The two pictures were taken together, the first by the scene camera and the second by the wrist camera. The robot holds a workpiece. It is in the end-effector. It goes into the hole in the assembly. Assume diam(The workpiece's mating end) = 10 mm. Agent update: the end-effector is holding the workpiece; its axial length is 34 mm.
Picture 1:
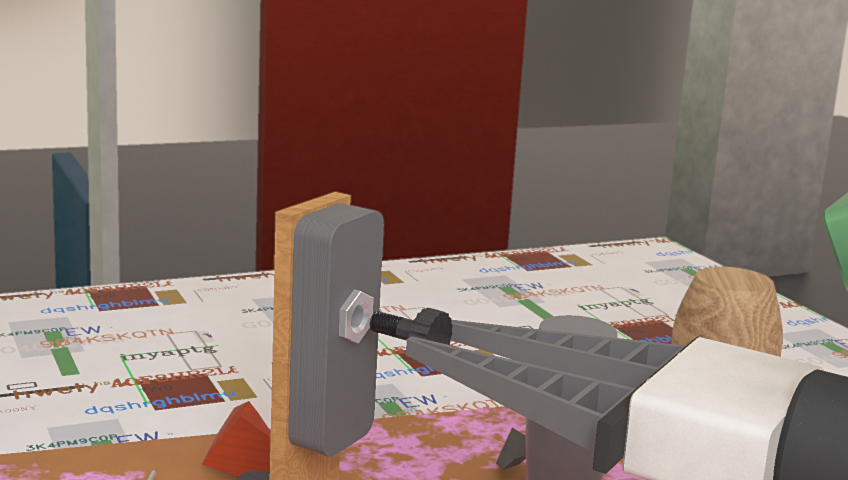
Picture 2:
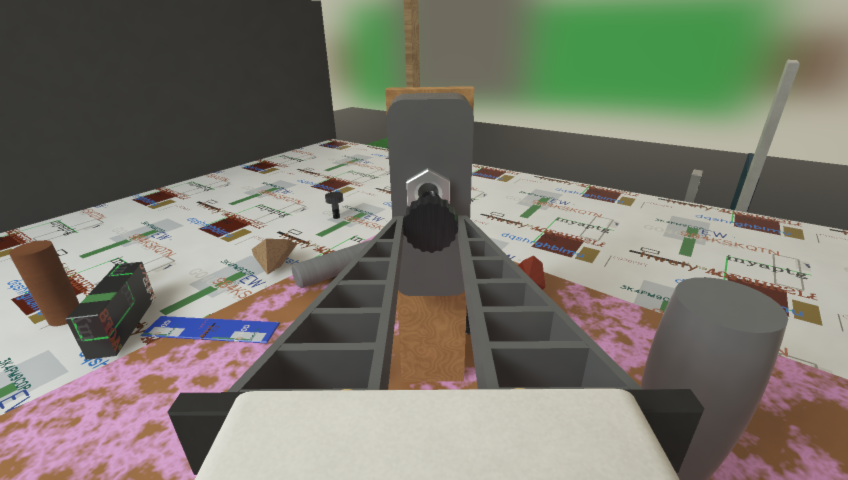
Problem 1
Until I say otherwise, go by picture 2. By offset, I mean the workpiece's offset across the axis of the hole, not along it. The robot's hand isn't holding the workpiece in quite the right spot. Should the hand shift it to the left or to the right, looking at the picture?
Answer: It should shift it to the left.
